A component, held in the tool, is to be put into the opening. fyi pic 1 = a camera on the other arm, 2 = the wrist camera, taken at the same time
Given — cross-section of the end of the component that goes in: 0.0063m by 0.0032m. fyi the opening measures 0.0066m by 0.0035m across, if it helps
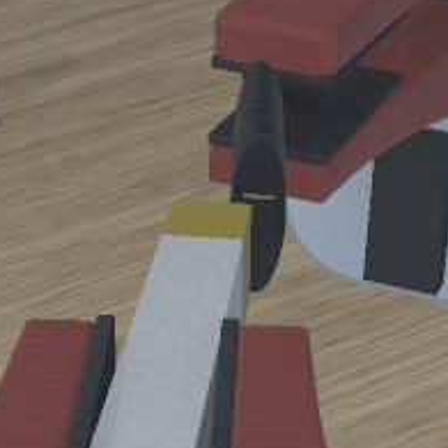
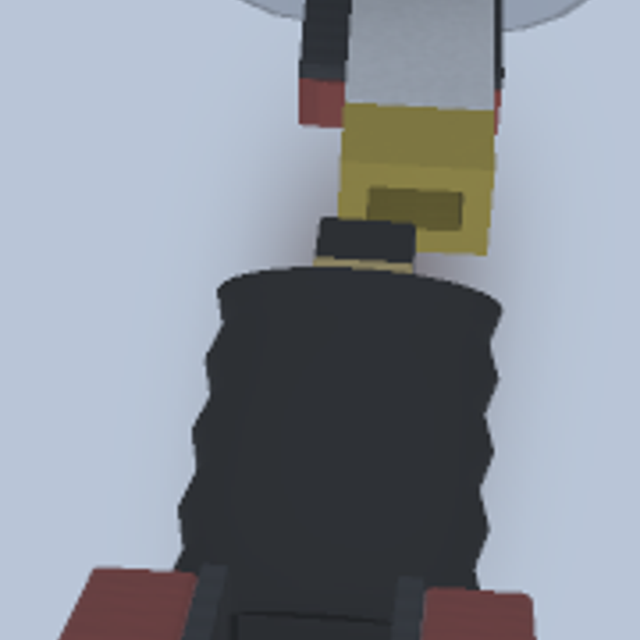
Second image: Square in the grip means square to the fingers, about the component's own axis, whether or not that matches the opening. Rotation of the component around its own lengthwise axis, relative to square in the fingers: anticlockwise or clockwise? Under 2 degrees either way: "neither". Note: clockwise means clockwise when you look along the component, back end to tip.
neither
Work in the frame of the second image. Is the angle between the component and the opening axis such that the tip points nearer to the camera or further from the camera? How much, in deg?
nearer, 6 degrees
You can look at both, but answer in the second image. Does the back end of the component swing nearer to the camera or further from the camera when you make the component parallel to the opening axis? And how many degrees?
nearer, 6 degrees
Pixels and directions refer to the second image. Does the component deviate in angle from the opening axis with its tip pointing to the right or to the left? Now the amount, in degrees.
right, 3 degrees
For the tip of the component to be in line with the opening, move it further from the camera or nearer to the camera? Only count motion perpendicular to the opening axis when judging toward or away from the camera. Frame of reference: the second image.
further
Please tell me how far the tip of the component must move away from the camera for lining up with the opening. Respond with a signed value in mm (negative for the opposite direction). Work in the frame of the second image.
4
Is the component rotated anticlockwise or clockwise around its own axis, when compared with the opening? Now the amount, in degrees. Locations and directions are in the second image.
anticlockwise, 1 degree
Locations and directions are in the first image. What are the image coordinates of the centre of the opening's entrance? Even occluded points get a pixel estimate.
[212, 250]
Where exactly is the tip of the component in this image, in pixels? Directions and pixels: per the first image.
[257, 241]
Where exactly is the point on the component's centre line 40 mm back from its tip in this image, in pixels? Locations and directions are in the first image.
[258, 102]
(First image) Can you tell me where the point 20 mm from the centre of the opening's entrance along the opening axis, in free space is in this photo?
[235, 161]
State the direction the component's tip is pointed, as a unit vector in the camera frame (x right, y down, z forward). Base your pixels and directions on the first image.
[0.01, 0.40, -0.92]
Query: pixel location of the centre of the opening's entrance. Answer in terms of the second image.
[414, 209]
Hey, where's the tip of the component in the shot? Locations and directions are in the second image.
[368, 236]
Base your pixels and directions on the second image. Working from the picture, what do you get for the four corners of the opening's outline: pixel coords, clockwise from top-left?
[367, 186], [464, 191], [460, 232], [365, 226]
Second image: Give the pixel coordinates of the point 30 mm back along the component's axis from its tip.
[323, 608]
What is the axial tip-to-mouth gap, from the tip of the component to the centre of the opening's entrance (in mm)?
8 mm
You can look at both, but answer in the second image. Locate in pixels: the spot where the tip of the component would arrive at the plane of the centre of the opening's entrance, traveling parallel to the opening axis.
[372, 164]
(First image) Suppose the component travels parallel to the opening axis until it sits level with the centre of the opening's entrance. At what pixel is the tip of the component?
[249, 280]
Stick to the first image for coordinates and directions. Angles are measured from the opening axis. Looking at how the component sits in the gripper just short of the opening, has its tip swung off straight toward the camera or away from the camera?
Its tip has swung 4° toward the camera.
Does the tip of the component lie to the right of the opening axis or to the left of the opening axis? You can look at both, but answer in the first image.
right
